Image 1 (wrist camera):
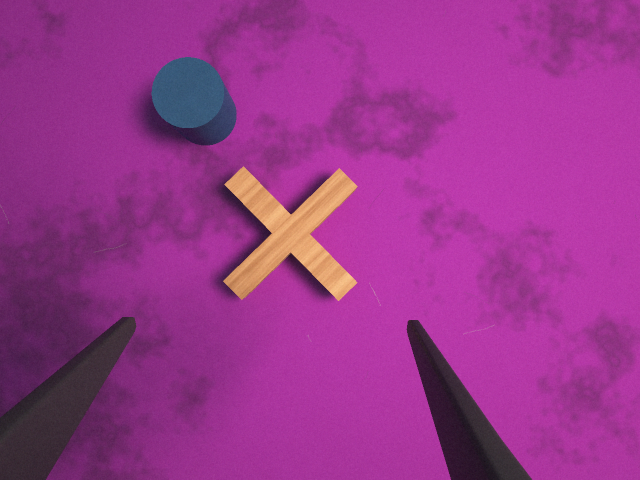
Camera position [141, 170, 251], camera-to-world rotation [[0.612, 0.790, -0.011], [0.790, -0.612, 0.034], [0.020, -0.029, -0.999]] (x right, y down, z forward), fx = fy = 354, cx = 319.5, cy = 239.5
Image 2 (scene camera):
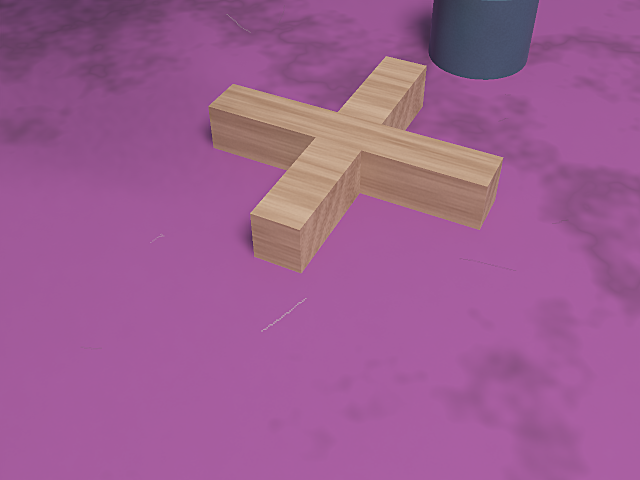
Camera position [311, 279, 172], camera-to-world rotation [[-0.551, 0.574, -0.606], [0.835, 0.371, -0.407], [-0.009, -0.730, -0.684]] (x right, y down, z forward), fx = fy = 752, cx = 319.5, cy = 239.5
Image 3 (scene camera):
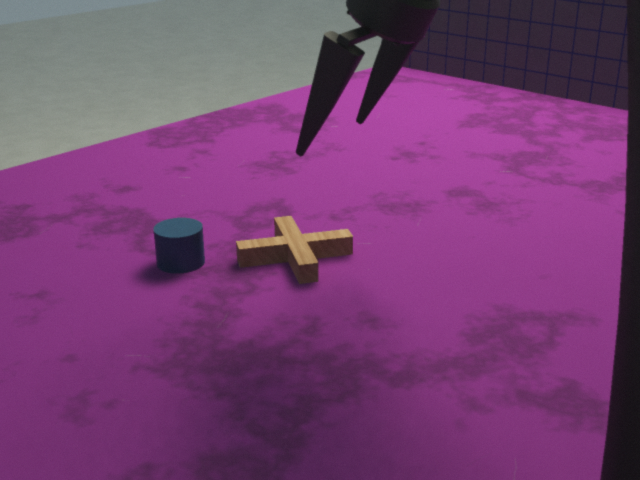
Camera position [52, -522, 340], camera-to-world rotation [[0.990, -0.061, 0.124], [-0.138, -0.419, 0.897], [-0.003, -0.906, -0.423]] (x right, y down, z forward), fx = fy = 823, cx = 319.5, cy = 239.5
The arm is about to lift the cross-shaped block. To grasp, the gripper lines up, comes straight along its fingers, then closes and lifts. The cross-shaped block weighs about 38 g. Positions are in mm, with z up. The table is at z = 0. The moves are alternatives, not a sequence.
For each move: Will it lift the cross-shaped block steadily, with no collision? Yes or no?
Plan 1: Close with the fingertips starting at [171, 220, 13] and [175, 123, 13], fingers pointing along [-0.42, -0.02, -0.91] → Yes
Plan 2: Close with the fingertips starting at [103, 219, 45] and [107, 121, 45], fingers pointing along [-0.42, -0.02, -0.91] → No
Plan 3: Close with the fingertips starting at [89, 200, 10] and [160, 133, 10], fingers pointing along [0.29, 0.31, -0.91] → Yes
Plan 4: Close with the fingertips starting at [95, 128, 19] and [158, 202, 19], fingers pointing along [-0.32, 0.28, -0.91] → No
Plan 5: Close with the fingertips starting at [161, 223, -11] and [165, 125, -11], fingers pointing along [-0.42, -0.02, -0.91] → No
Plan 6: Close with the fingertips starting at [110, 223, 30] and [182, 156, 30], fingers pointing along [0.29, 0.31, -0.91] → No
